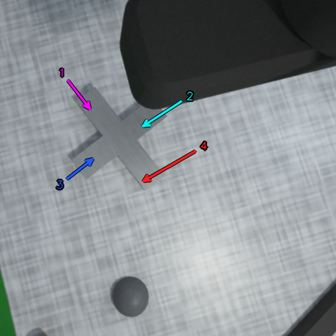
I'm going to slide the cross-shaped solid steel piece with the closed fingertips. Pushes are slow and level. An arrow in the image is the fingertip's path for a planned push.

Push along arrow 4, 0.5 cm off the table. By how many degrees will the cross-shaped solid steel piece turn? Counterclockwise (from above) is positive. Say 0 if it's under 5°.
-22
